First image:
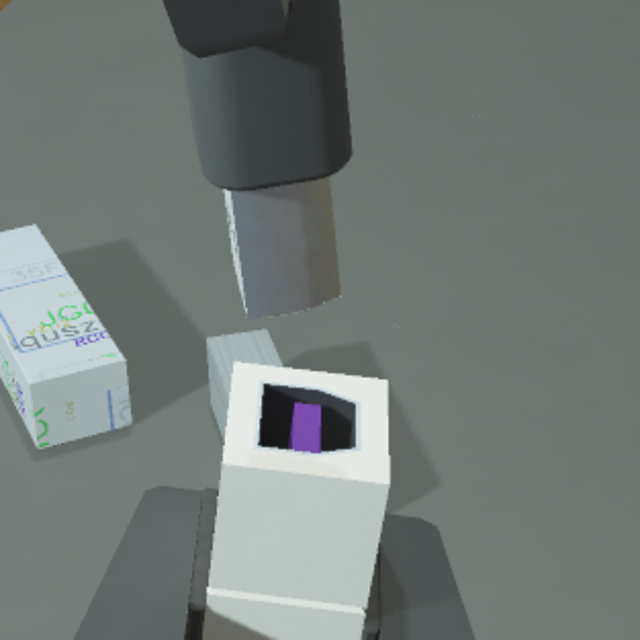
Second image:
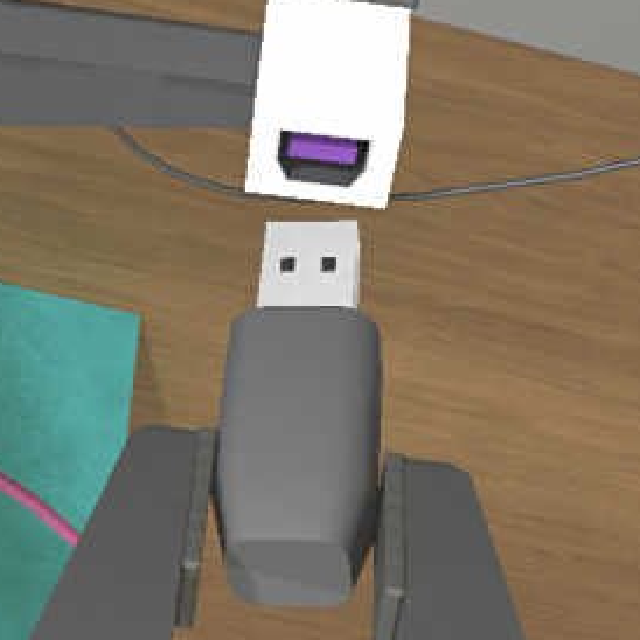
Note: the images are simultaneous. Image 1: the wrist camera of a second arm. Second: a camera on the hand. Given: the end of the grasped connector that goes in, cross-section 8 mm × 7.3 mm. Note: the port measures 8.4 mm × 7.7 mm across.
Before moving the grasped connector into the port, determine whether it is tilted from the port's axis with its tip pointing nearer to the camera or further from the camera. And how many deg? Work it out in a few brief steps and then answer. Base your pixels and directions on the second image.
Tip at [315, 249]
30 mm back along its center line: [292, 519]
If it were straight, that would be at [286, 561]
The difference has a component of 34.8 px nearer to the camera
At about 5.59 px/mm, that's 34.8 / 5.59 = 6.2 mm
Its rear end leans asin(6.2 / 30) = 12° that way, so its tip points further from the camera
=> Further, 12°
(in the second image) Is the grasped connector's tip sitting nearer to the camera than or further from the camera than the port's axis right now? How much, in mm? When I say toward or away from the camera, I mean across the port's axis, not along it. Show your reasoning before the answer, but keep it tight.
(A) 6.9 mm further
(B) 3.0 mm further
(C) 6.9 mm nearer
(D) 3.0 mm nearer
The second image: tip at [315, 249], port at [321, 159]
The first image: tip at [287, 286], port at [308, 420]
Let g be the gap along the axis, d the offset away from the second image's camera, and s the offset to the right in the second image
s ≈ 0.2 mm
In the second image it looks 8.1 mm out along the axis: 0.8 g + 0.6 d = 8.1
In the first image it looks -3.0 mm across the axis (right is positive): 0.99 d - 0.11 s = -3.0
Solving: g = 12.4 mm, d = -3.0 mm
=> D
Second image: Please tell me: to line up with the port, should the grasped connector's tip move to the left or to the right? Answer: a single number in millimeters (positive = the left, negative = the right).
+0.2
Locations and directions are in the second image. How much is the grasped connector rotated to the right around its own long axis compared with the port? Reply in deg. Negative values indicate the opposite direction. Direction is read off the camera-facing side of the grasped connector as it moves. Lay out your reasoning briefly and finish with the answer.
Across its tip, its midline runs from [270, 250] to [360, 249]
Matched to the port, that would run from [270, 243] to [359, 255]
So it's rolled about 11° to the left
=> -11
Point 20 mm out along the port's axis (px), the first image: [340, 205]
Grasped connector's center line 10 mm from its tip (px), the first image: [274, 172]
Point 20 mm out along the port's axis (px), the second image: [305, 339]
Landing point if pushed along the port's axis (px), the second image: [325, 140]
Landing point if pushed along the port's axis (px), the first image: [270, 415]
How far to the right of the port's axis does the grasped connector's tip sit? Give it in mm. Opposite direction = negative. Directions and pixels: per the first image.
-3.0
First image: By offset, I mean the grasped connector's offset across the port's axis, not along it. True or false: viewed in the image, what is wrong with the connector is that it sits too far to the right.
False
